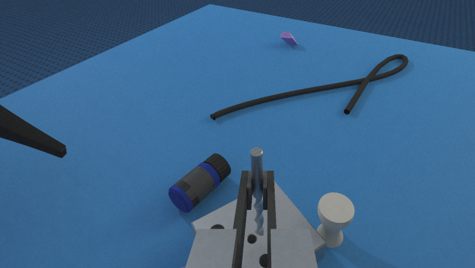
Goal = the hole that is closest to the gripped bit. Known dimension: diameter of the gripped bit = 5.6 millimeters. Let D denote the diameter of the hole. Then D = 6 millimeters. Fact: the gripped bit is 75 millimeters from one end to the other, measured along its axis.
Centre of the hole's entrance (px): (251, 238)
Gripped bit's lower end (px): (259, 233)
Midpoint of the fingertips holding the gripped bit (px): (257, 180)
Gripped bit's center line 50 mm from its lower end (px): (257, 184)
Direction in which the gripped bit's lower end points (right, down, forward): [0.00, 0.76, 0.65]
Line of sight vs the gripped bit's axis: 26.8°
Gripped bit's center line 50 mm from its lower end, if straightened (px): (257, 179)
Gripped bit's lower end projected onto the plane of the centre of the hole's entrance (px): (259, 242)
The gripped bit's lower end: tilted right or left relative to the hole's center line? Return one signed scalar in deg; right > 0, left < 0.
0.3
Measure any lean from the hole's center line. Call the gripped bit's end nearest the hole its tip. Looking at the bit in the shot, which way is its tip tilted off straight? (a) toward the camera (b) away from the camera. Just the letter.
b
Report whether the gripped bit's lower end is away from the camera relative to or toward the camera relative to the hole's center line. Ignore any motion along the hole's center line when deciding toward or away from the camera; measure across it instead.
Toward
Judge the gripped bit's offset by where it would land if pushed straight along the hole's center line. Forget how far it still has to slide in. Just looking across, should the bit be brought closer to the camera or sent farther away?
farther away
